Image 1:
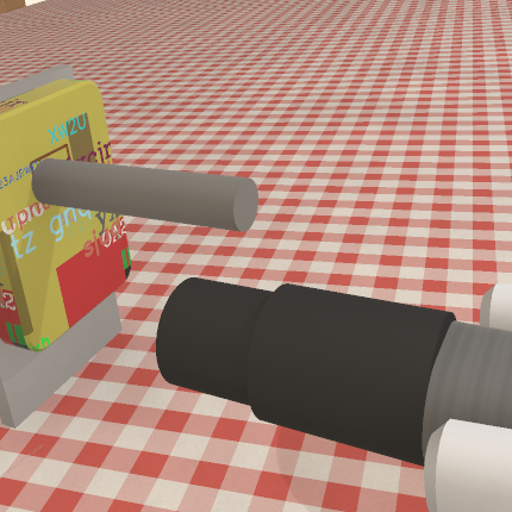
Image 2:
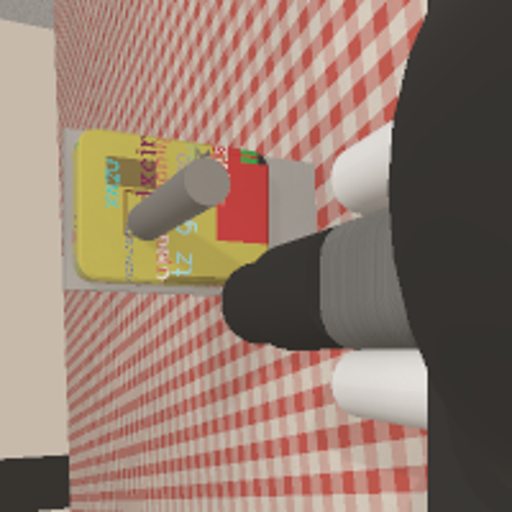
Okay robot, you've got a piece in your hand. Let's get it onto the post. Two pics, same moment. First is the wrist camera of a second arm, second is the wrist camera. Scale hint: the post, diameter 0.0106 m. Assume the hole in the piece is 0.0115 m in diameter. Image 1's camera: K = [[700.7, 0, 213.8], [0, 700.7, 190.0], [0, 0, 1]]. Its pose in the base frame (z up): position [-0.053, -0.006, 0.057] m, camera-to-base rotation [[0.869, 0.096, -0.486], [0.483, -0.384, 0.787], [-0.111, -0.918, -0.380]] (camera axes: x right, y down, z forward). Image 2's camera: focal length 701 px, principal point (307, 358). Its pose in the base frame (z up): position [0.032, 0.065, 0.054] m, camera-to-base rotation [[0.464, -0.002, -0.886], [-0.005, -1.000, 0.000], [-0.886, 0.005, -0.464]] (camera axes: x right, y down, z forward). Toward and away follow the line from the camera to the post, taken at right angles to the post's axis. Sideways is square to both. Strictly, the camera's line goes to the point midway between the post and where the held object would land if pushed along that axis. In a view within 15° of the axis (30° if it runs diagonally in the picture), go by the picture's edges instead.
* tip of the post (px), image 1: (246, 204)
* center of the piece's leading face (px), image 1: (185, 330)
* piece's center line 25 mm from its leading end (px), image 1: (322, 361)
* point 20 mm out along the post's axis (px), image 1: (344, 216)
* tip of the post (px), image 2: (207, 181)
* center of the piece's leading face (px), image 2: (258, 303)
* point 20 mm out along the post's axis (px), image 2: (242, 158)
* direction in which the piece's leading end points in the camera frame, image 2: [-0.46, 0.00, 0.89]
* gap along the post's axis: 0.2 mm
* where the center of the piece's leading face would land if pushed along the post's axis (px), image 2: (258, 303)
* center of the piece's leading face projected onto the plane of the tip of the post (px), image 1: (184, 330)
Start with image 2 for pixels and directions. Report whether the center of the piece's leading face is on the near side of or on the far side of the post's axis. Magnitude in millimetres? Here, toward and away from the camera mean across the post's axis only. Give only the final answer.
0.4 mm to the far side
